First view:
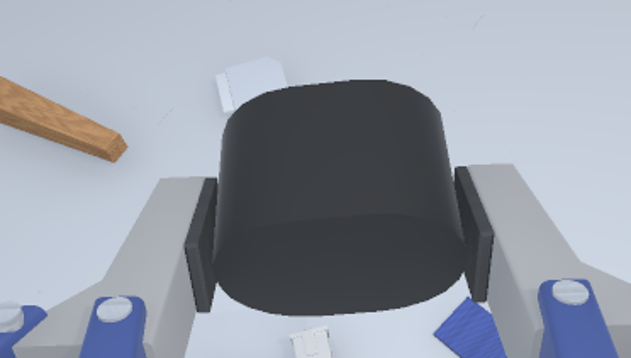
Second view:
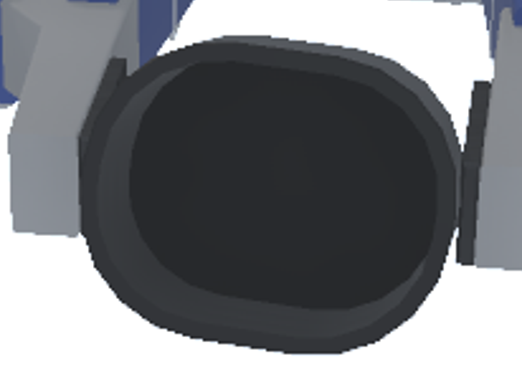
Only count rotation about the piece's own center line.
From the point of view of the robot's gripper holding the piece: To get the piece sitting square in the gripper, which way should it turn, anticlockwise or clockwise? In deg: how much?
4° clockwise
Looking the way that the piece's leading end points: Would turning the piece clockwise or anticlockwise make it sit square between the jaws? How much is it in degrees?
4° clockwise
